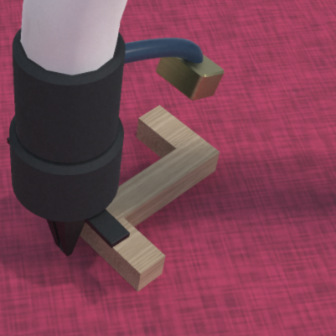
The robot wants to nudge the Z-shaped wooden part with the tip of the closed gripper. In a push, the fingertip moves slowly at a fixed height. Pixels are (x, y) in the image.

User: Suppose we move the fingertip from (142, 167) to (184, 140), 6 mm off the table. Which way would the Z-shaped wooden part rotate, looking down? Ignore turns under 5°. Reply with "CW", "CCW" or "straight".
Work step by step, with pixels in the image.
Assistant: In the image, it goes mostly right.
The center of mass is at (149, 191). Projected to the push's height, it's at (148, 196).
The push's line passes above the center of mass.
Pushing right, above the center of mass, turns it clockwise.
Answer: CW
